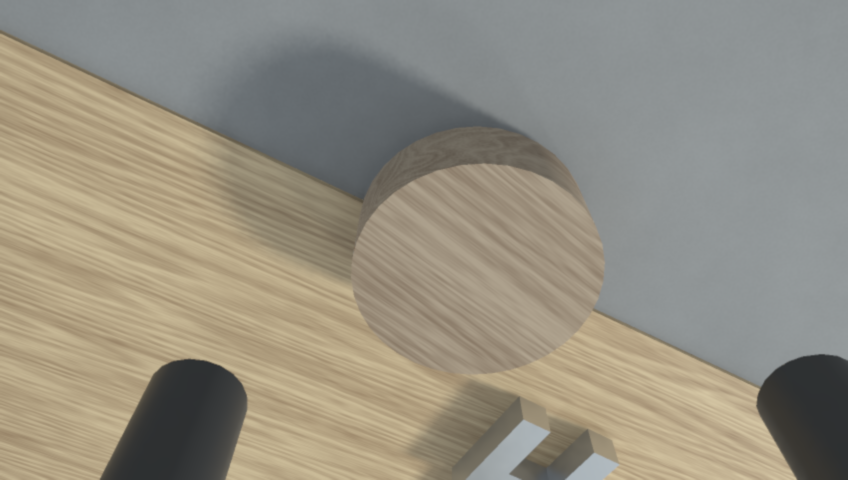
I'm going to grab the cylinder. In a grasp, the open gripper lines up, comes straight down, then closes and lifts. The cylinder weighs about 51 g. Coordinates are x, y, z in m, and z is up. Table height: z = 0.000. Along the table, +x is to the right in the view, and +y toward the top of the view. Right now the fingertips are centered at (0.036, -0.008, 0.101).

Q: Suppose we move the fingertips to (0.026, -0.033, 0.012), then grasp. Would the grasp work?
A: No.

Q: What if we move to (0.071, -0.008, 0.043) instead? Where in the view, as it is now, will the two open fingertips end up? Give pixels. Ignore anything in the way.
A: (470, 203) and (803, 200)
